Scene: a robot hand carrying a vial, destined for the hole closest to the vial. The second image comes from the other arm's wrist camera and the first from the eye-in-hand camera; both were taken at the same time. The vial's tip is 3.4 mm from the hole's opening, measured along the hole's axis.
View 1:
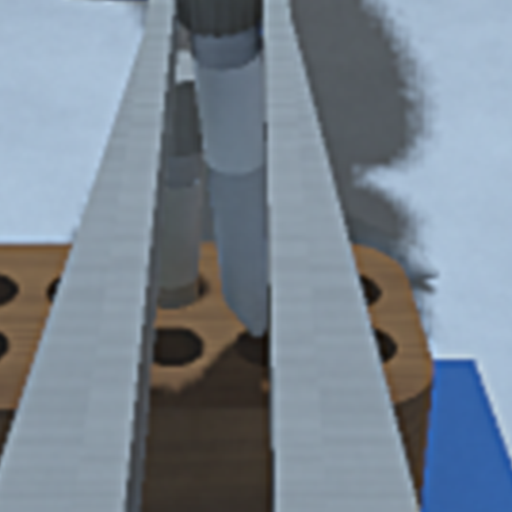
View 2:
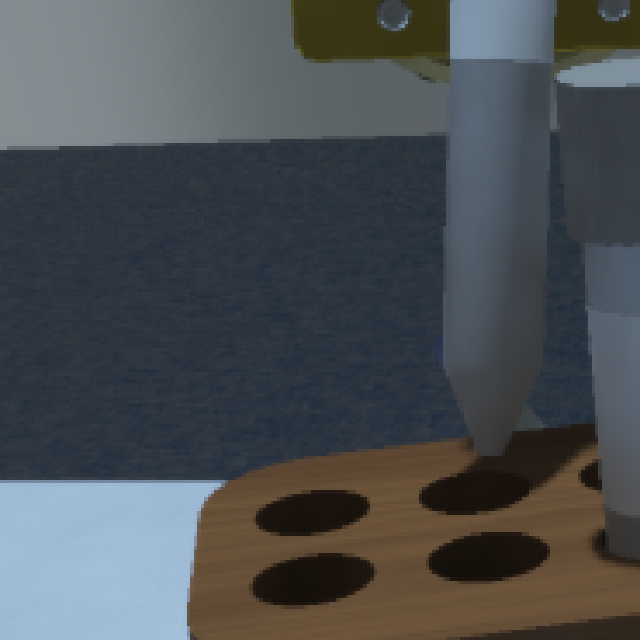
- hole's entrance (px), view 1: (267, 345)
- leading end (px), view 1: (257, 330)
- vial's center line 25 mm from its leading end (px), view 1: (244, 215)
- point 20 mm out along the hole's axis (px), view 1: (273, 238)
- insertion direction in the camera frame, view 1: [-0.04, 0.95, 0.30]
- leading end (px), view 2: (490, 453)
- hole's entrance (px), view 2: (475, 491)
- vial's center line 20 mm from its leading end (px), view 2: (496, 247)
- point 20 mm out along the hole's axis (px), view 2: (454, 295)
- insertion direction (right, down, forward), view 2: [0.07, 0.94, 0.32]
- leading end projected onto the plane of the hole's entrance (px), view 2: (493, 486)
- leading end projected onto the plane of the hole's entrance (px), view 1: (256, 348)
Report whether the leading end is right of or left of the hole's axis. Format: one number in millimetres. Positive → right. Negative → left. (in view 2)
1.8
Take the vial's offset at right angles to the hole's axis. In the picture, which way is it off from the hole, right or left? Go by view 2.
right
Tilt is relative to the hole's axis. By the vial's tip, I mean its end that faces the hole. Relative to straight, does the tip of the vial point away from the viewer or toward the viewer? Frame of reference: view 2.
toward
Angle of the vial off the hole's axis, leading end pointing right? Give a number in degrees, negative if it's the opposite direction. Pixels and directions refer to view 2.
-7
